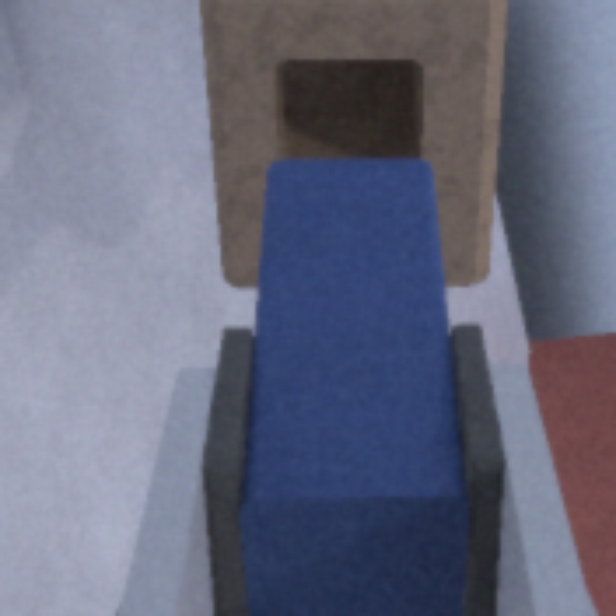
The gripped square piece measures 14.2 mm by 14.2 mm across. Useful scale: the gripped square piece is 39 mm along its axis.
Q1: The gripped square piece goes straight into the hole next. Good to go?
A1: Yes. It's lined up and straight, so slide it straight in.
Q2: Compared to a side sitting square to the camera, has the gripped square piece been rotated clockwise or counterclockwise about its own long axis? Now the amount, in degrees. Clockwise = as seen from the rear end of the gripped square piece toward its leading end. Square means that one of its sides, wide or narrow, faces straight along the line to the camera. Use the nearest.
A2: 0.2° clockwise
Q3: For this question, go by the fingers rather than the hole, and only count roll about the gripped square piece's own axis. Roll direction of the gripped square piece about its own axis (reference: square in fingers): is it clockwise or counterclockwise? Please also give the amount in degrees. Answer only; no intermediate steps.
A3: 0.0°
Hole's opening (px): (349, 125)
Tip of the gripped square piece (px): (350, 228)
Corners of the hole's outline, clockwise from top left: (273, 60), (424, 59), (421, 186), (279, 187)
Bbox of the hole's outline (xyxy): [273, 59, 424, 187]
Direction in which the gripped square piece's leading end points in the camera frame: [-0.04, -0.60, 0.80]
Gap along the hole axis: 17.9 mm
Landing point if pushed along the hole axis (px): (349, 124)
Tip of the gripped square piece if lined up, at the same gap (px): (351, 228)
